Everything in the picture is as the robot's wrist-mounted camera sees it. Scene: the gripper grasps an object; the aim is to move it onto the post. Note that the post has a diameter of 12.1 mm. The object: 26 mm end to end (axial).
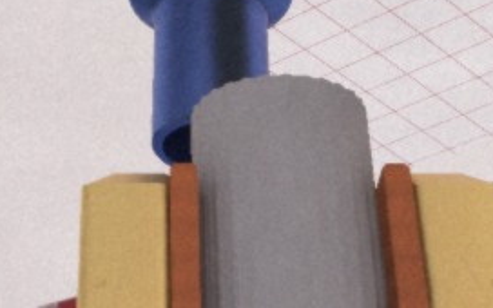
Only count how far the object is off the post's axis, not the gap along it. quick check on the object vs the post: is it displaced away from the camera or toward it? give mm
toward the camera, 6.9 mm

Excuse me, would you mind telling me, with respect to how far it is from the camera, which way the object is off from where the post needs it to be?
Too near the camera

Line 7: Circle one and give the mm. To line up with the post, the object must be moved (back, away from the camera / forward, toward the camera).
Back, away from the camera, 6.9 mm

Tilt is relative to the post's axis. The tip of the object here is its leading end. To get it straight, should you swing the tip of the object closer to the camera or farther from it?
farther

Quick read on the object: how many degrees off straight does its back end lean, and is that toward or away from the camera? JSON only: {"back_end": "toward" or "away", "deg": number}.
{"back_end": "away", "deg": 4}

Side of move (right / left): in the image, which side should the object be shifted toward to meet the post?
Left

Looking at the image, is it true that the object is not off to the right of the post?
No
